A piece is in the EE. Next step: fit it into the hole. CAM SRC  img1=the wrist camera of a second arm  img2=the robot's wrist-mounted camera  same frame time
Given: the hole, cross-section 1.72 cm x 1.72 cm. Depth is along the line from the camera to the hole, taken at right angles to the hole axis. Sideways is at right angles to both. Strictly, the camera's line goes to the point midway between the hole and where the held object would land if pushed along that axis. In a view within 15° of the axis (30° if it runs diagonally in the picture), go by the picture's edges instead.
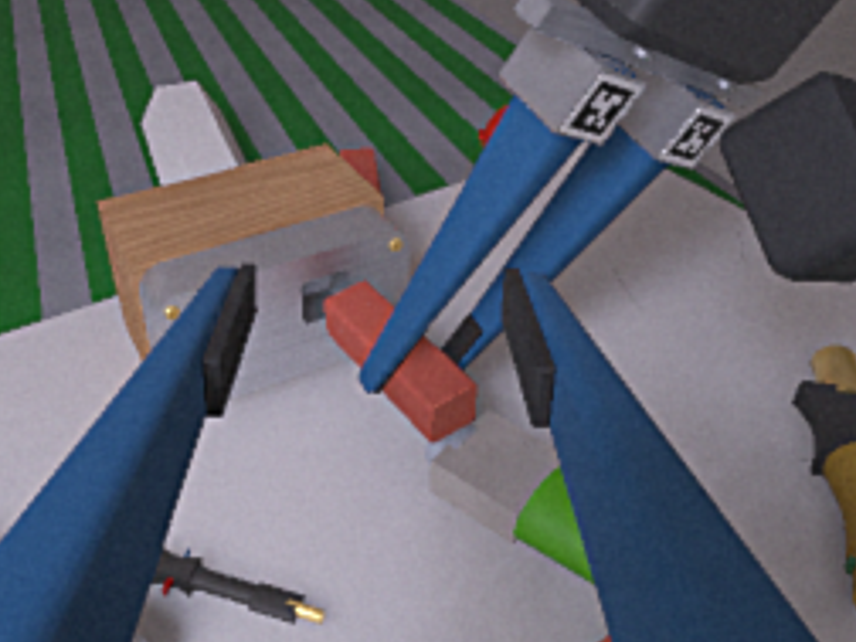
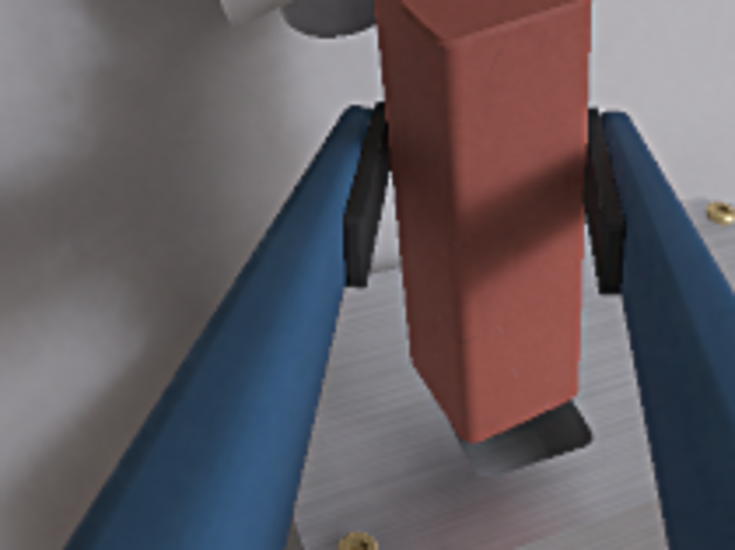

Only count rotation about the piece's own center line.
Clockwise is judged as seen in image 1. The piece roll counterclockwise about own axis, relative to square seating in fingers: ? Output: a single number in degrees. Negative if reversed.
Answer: 30

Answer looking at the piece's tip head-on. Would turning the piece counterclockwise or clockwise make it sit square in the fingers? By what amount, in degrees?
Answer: 30° counterclockwise

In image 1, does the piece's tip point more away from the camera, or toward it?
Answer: Away

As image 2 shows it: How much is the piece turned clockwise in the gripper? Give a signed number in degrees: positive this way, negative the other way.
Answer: -30

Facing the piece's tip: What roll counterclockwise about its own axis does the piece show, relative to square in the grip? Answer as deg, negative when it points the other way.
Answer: -30
